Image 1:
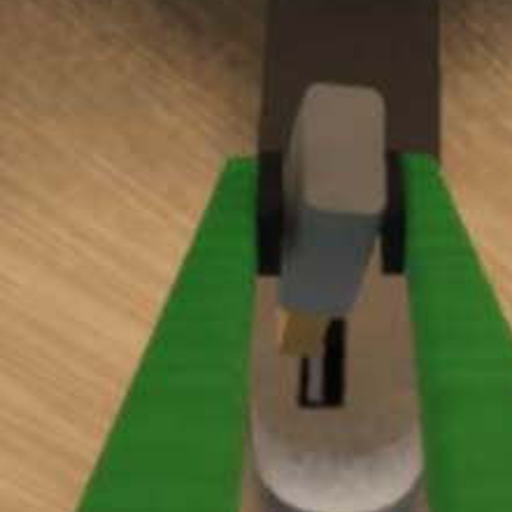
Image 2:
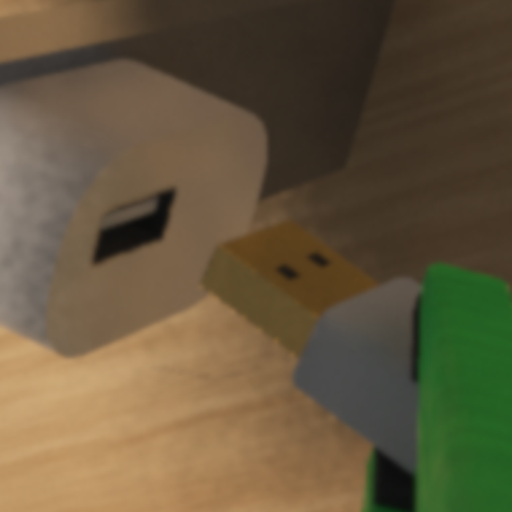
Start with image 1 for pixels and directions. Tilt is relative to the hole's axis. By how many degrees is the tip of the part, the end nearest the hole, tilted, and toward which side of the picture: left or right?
9.5° to the left
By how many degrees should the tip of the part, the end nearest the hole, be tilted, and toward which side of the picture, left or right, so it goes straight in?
9.5° to the right
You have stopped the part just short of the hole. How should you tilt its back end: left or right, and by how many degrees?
Left, 9.5°
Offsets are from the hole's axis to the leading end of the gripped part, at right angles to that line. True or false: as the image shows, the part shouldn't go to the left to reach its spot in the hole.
True
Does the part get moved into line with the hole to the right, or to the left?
right
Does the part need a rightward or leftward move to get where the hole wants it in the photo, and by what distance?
Rightward, 3 mm
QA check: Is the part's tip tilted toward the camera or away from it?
The tip is tilted 4.4° away from the camera.
